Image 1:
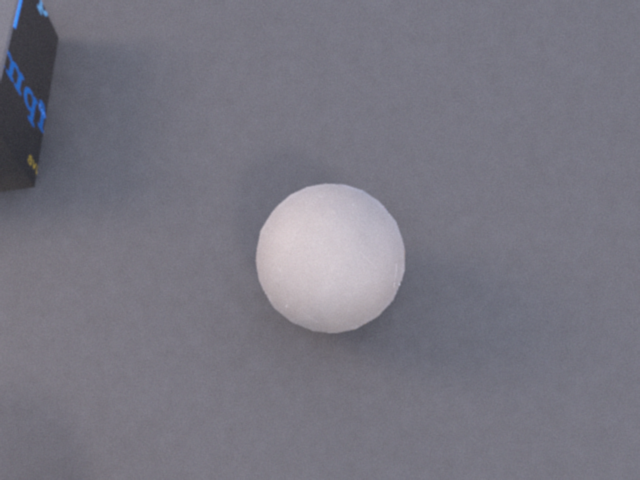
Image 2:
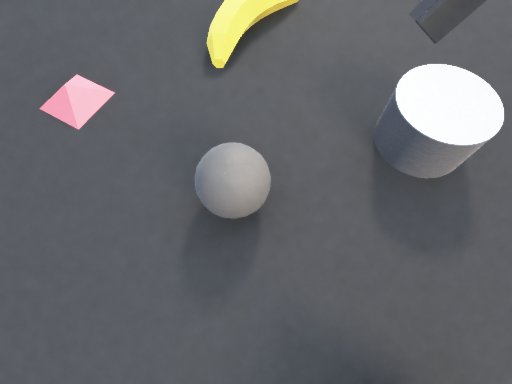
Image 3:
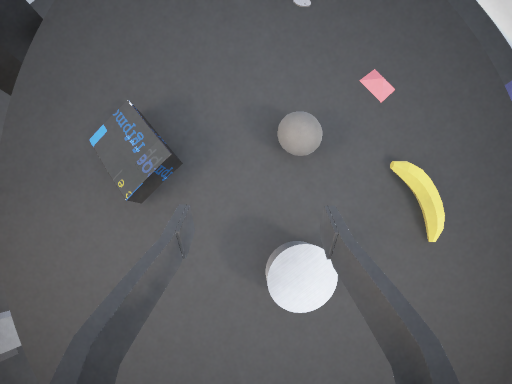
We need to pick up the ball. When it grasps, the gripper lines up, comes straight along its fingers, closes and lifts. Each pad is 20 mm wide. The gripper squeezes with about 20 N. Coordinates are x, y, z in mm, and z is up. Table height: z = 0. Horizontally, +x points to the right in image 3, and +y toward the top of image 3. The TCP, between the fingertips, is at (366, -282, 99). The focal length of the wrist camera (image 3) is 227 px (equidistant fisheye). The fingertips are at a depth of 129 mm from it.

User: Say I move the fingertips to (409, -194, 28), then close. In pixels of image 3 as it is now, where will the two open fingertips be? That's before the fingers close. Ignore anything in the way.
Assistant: (262, 127) and (337, 130)

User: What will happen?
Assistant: It's held firmly, and lifts cleanly.

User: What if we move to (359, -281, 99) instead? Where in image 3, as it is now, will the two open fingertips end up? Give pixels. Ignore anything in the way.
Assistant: (182, 215) and (309, 217)

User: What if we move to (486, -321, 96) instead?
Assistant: (382, 274) and (454, 260)
